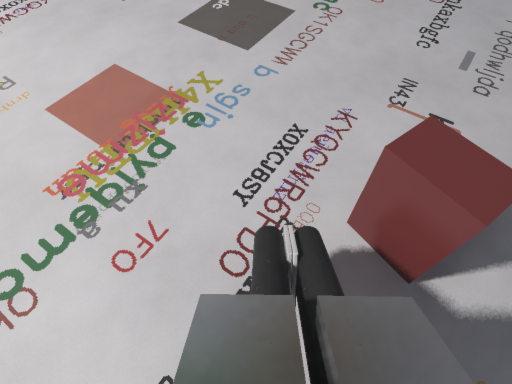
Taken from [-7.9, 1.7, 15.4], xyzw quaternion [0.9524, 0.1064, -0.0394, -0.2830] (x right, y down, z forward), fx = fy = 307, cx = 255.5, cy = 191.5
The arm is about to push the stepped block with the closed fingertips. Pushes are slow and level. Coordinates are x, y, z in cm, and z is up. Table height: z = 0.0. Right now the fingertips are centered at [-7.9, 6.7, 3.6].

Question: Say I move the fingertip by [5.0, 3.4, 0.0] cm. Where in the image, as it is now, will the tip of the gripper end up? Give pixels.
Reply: [410, 202]

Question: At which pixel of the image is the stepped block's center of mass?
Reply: [424, 204]

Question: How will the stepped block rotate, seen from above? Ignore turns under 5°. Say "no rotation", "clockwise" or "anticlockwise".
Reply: no rotation

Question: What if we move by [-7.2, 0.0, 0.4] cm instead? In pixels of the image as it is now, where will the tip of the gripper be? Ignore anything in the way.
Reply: [122, 211]

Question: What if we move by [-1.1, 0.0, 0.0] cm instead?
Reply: [260, 244]

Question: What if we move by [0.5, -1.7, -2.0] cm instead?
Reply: [288, 305]

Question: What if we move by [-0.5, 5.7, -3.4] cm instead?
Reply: [290, 182]

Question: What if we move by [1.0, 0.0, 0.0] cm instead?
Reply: [311, 254]

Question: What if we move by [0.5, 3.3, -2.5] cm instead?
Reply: [303, 212]

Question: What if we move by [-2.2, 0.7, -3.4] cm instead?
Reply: [242, 254]
